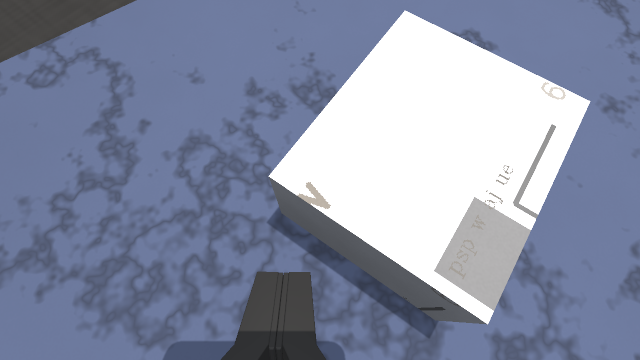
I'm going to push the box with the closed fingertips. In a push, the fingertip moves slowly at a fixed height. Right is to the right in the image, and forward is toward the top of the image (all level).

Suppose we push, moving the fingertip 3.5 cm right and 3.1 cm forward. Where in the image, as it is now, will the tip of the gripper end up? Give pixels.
(386, 194)

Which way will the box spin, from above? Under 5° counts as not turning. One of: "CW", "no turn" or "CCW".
no turn
